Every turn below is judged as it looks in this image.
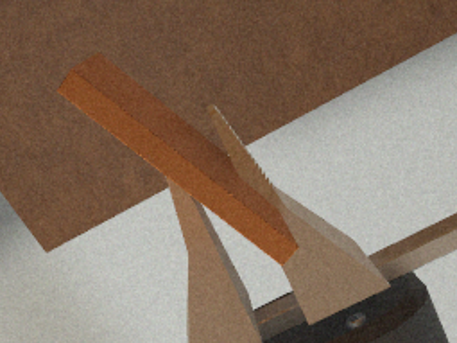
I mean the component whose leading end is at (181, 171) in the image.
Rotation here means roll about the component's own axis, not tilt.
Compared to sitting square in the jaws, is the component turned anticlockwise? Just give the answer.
yes
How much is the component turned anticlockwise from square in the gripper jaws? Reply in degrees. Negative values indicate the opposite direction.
24
